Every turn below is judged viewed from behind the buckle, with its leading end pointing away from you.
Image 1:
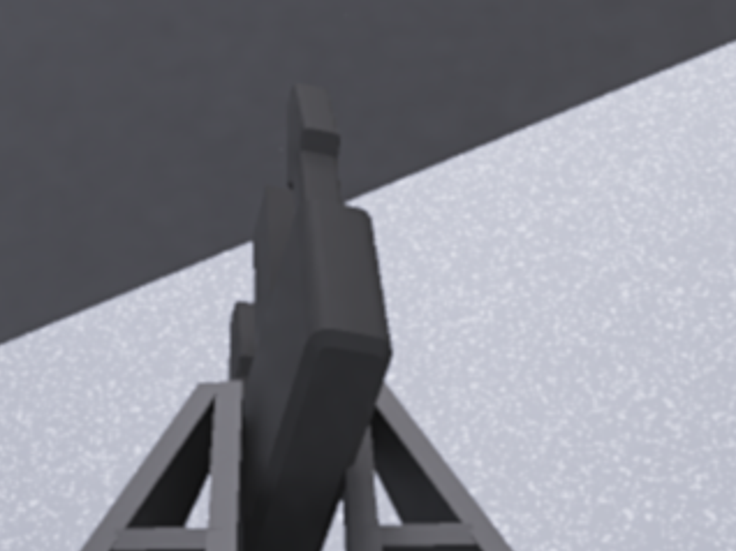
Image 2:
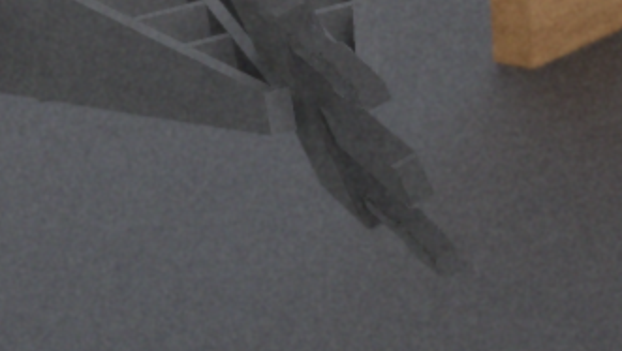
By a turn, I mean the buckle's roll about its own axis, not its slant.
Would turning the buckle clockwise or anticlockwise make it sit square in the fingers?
anticlockwise
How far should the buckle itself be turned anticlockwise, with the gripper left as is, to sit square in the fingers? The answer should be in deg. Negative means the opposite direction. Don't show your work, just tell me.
+15
